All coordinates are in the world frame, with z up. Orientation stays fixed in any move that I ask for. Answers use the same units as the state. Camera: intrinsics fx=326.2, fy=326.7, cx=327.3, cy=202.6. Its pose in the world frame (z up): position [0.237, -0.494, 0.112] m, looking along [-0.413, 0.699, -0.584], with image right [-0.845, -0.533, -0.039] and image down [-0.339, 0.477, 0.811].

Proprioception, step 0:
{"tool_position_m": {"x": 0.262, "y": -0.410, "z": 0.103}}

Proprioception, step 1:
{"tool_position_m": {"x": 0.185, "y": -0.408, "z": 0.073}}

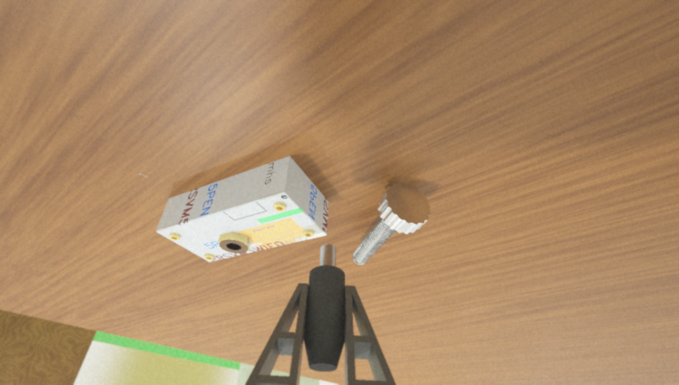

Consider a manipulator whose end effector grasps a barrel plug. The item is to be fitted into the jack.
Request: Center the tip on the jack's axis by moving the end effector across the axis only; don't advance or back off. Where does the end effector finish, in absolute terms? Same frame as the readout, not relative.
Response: {"x": 0.209, "y": -0.371, "z": 0.073}
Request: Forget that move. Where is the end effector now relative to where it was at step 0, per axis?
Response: {"x": -0.077, "y": 0.002, "z": -0.030}
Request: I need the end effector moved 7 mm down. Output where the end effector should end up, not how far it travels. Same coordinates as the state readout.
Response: {"x": 0.185, "y": -0.408, "z": 0.066}
